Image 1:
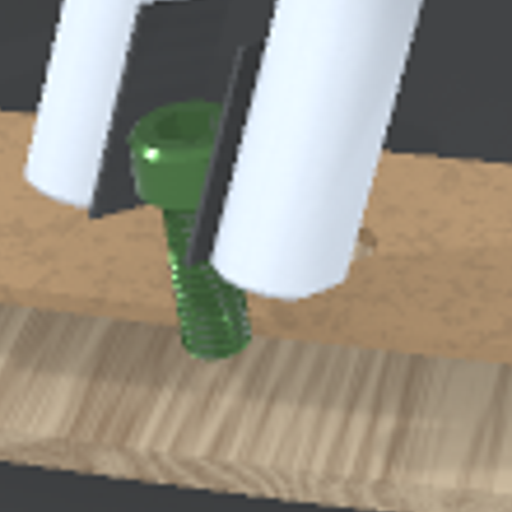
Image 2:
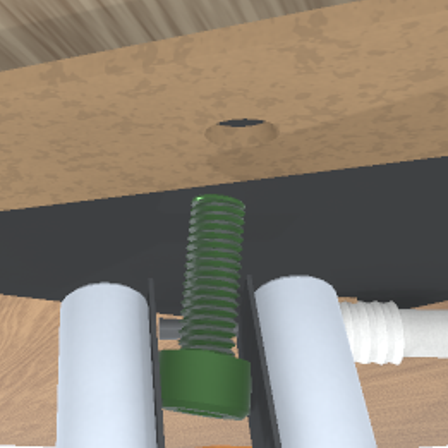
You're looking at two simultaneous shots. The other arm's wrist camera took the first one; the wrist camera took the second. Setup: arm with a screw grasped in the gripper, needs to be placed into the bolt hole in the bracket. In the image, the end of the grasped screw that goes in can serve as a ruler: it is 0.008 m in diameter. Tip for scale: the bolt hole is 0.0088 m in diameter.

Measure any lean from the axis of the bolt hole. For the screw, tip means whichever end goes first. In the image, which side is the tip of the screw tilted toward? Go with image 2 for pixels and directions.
Right
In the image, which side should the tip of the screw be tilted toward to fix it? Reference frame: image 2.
Left
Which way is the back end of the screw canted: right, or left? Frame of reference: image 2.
It's canted left.
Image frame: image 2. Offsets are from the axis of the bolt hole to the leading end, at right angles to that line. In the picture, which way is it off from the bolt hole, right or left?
left
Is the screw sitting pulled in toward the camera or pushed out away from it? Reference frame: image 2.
Pushed out away from the camera, 24.4 mm.
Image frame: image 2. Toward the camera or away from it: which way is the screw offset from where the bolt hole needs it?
Away
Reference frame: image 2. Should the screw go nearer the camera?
Yes
